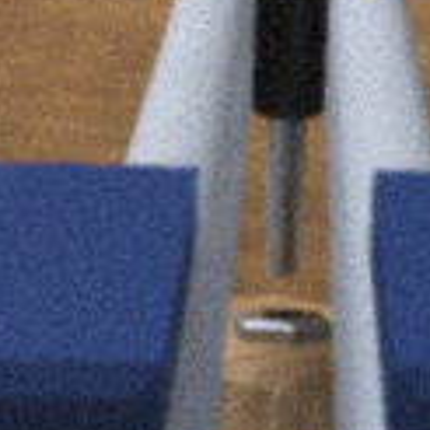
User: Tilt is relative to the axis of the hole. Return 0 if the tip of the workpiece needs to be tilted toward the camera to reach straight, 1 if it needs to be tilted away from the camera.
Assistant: 0

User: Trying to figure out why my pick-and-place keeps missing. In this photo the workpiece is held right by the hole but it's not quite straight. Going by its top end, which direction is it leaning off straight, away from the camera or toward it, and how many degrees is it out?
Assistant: Toward the camera, 19°
